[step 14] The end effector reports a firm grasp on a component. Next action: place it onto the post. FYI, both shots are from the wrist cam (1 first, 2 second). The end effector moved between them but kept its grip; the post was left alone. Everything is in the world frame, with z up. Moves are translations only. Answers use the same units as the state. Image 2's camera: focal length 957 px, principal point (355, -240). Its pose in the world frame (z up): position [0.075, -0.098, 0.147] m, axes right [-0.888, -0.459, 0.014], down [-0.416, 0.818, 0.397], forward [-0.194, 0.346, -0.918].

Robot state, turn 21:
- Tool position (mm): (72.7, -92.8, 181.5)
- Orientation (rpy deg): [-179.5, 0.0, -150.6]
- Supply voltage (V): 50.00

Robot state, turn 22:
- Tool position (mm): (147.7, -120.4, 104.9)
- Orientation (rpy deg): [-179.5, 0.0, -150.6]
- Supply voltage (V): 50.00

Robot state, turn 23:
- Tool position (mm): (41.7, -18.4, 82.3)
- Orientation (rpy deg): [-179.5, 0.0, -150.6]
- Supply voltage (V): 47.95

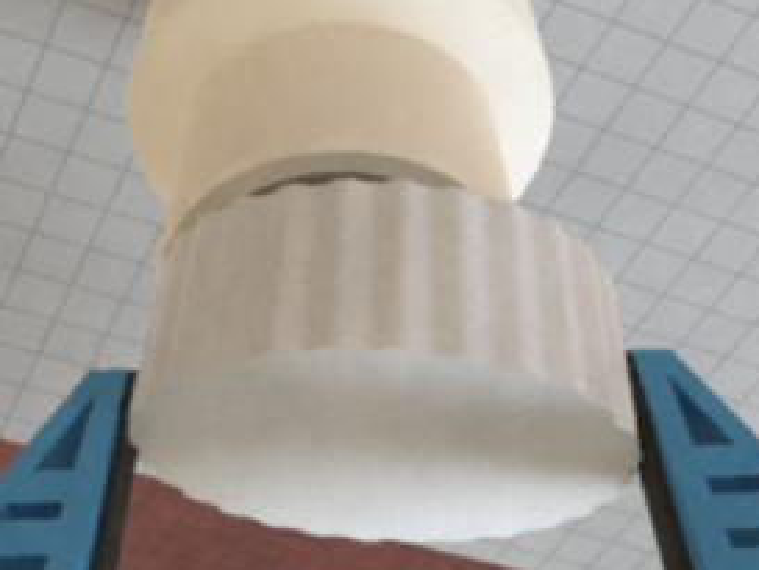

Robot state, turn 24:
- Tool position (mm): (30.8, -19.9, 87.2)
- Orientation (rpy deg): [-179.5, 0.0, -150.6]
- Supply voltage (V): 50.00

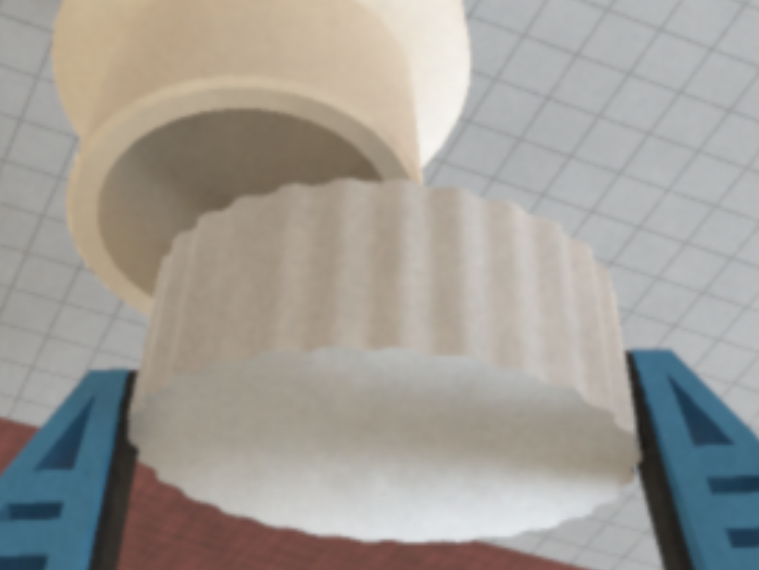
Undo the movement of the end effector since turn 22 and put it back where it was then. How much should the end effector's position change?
(116.9, -100.5, 17.7)
